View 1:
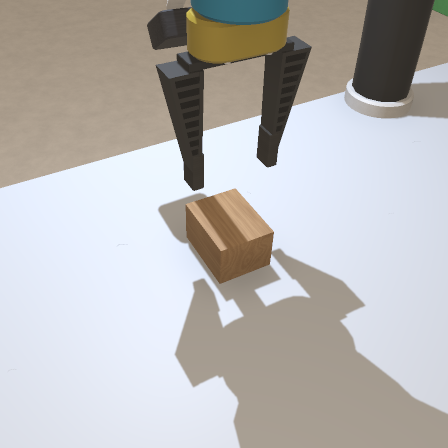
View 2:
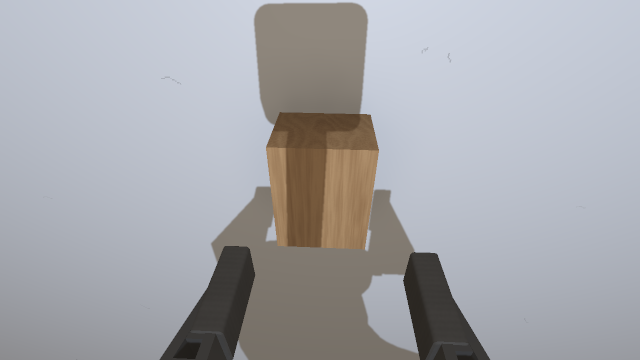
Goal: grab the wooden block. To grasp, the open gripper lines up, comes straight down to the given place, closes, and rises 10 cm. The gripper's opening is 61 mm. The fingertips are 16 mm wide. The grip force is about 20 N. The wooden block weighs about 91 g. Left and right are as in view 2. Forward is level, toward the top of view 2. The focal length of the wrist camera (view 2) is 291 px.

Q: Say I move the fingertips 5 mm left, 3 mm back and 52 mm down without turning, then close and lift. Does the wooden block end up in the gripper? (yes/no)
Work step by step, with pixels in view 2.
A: Open fingertips: [265, 187] and [376, 190]
Their height above the table: 34 mm
Way in: clear.
The fingers overlap it by 8 mm from their tips.
Width at the pads: 52 mm
Once gripped, the pads press on it head-on.
Weight: about 91 g
Center of mass: [322, 181], 5 mm horizontally from the middle of where it's gripped
The pads can hold that.
Answer: yes
